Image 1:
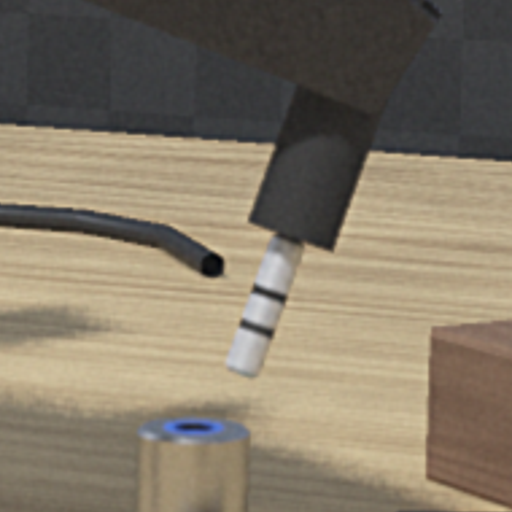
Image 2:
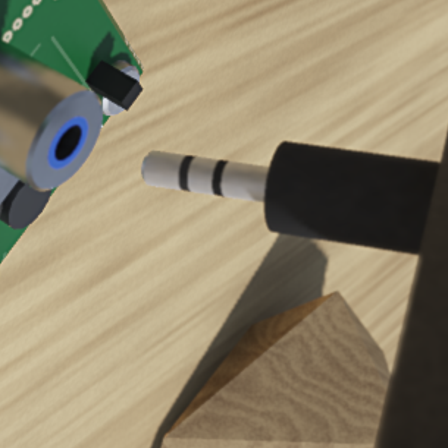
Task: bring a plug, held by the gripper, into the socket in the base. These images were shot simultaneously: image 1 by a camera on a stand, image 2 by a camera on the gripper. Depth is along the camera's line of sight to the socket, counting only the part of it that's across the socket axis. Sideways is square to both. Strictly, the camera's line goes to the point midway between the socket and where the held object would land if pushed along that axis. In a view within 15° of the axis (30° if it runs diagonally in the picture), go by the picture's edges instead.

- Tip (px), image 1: [240, 374]
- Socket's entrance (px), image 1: [193, 427]
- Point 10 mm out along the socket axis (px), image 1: [196, 326]
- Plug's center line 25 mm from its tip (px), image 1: [328, 130]
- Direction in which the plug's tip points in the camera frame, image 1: [-0.33, 0.94, -0.11]
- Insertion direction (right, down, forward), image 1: [-0.04, 1.00, 0.07]
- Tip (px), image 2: [146, 166]
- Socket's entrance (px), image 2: [68, 142]
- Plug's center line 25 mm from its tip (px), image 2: [390, 202]
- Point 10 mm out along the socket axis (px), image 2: [147, 190]
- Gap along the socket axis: 6 mm
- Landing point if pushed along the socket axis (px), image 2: [100, 139]
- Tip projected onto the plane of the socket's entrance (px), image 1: [238, 436]
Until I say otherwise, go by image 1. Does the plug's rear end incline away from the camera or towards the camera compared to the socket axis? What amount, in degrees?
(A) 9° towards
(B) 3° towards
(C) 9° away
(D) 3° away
C
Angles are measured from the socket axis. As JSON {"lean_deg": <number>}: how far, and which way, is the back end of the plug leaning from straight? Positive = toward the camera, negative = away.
{"lean_deg": -9}
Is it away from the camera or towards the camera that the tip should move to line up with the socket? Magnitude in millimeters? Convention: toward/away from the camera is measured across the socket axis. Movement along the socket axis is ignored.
Away, 4 mm
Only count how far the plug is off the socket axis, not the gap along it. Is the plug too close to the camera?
Yes.
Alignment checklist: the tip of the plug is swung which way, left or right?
left
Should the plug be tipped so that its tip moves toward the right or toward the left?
Its tip should move toward the right.
